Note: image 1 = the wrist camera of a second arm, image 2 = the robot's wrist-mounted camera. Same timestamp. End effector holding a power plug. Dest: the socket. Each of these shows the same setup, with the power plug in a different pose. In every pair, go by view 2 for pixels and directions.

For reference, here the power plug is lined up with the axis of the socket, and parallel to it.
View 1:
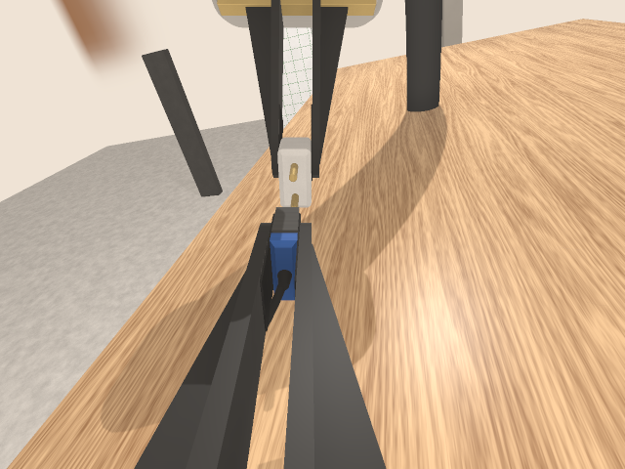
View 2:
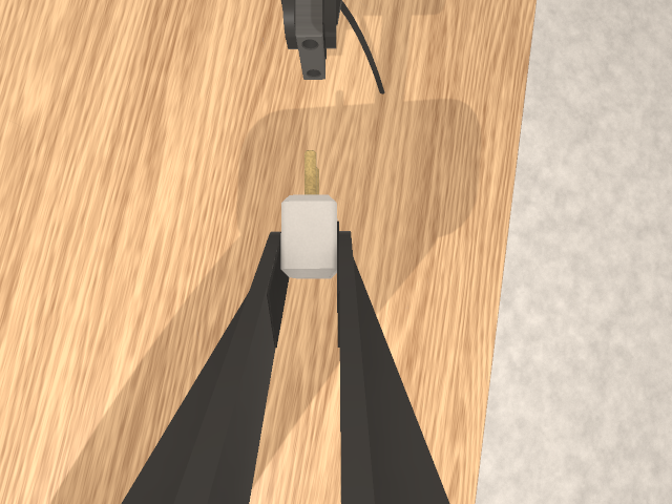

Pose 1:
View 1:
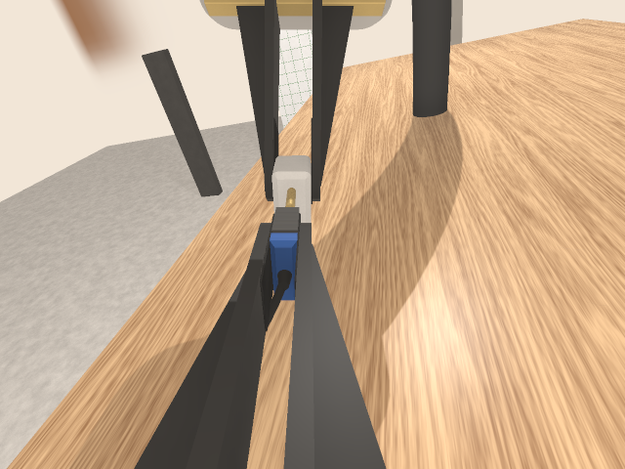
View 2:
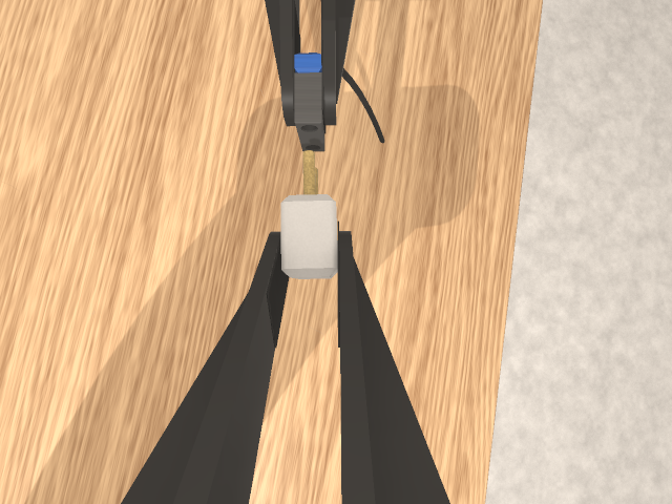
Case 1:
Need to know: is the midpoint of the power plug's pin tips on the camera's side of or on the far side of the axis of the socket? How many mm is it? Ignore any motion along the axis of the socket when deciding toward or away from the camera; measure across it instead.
far side, 0.4 mm
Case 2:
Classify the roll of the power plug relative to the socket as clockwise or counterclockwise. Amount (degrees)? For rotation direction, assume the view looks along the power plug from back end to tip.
0°
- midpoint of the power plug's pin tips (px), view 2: (310, 160)
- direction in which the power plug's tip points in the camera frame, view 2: [-0.02, -1.00, 0.09]
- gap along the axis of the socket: 8.6 mm

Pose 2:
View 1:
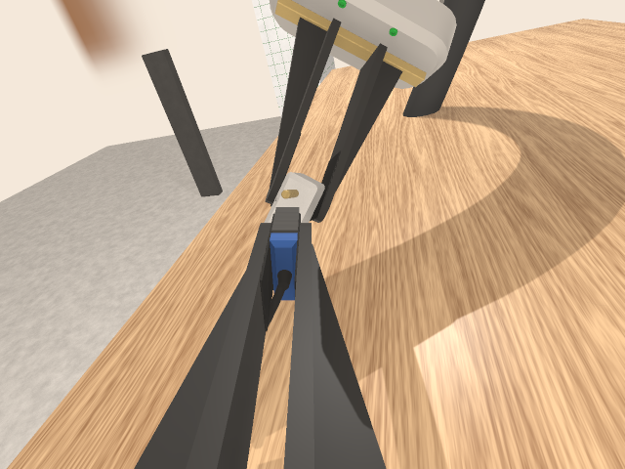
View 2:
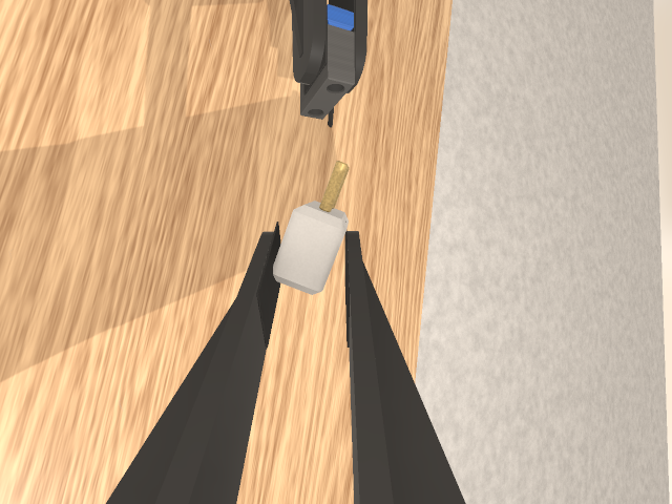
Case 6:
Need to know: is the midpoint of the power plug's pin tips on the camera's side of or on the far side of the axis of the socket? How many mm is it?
far side, 2.9 mm
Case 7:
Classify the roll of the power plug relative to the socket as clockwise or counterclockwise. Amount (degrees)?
counterclockwise, 24°
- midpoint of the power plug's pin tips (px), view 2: (343, 163)
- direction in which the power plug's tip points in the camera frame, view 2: [0.36, -0.91, -0.19]
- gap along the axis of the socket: 22.3 mm

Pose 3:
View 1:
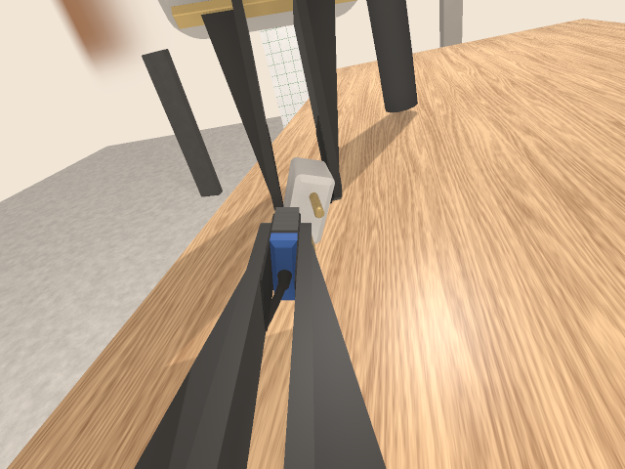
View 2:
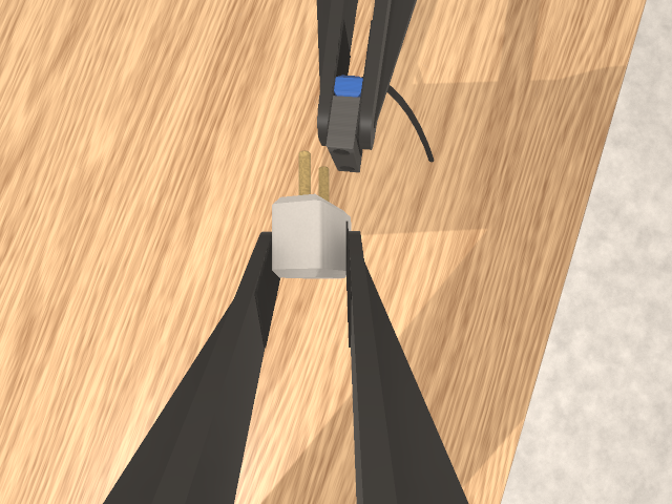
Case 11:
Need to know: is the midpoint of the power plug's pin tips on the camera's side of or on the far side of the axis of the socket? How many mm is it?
far side, 1.6 mm
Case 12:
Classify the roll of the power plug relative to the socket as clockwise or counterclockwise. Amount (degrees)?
counterclockwise, 11°
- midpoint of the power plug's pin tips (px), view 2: (314, 160)
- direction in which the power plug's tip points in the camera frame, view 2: [-0.01, -1.00, 0.09]
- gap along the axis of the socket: 1.0 mm
